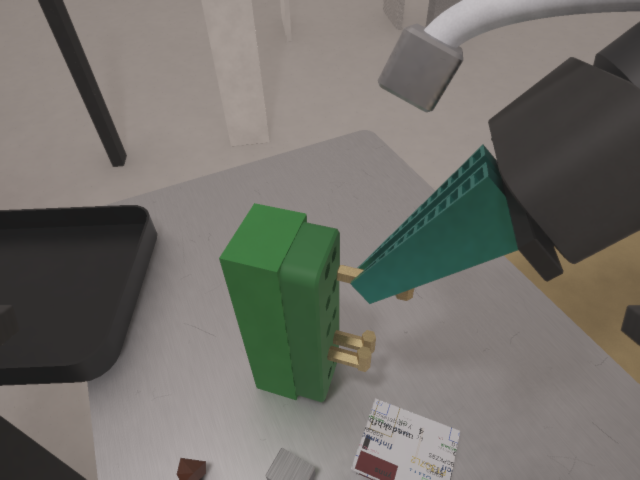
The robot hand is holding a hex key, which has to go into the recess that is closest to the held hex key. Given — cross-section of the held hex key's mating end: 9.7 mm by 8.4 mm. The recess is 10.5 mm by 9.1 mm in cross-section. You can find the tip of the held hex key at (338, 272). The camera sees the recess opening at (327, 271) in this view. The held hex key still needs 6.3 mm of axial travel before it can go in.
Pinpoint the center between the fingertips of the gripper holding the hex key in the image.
(362, 286)
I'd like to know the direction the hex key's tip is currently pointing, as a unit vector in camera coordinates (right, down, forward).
[-0.94, -0.20, 0.29]
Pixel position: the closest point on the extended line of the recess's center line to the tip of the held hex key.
(338, 273)
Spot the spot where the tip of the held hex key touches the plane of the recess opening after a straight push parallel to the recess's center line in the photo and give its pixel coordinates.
(327, 269)
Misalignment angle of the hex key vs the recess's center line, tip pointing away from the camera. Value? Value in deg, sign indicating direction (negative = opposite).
3.4
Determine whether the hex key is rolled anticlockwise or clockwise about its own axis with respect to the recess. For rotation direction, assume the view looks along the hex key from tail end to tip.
clockwise
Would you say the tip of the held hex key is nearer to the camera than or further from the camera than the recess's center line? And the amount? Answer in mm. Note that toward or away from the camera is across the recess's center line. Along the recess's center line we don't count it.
Can't tell exactly from this view: somewhere between 5.0 mm nearer and 7.0 mm further. I'd look again from closer, or from another side.
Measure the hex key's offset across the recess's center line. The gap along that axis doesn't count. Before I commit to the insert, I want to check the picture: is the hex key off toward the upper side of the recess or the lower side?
It's off toward the upper side in the picture.
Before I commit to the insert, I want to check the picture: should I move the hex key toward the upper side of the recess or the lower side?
Move it toward the lower side in the picture.
